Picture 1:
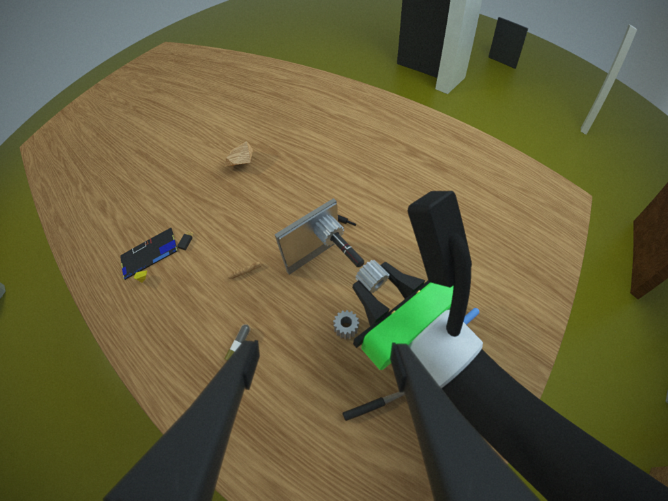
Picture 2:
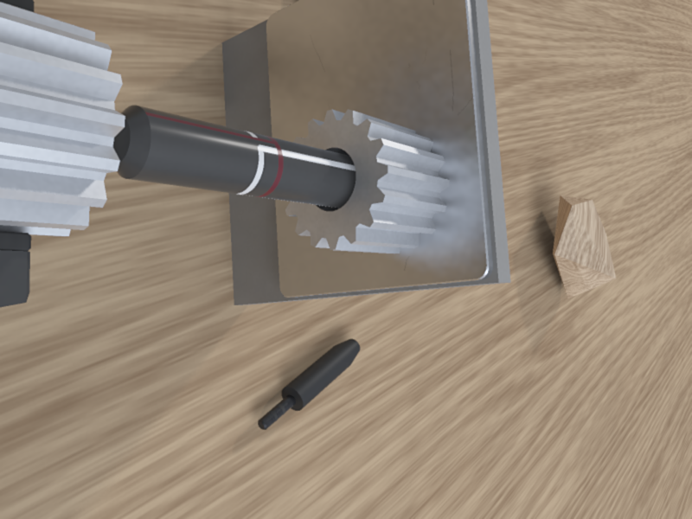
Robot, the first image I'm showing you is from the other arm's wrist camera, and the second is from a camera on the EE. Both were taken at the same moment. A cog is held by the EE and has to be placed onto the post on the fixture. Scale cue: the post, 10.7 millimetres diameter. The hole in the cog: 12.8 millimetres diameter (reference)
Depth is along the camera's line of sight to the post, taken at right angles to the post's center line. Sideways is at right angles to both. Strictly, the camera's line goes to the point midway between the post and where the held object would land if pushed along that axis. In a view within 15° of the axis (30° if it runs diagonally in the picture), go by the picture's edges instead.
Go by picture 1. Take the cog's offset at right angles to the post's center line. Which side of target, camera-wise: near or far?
Far.
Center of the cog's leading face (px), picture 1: [365, 269]
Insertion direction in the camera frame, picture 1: [-0.61, -0.67, 0.42]
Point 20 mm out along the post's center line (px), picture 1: [374, 278]
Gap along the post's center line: 6 mm
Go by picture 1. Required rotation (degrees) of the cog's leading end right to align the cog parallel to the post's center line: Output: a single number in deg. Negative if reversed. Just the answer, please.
0
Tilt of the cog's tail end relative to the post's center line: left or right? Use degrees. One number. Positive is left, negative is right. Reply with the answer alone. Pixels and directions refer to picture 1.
0
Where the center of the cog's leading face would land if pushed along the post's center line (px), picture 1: [361, 265]
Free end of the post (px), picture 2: [117, 139]
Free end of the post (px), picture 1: [361, 264]
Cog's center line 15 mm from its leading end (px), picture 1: [375, 279]
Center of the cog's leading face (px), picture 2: [69, 134]
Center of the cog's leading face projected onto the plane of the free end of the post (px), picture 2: [112, 141]
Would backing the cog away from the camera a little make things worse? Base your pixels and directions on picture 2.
Yes
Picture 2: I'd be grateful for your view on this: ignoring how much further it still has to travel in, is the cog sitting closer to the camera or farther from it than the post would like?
farther
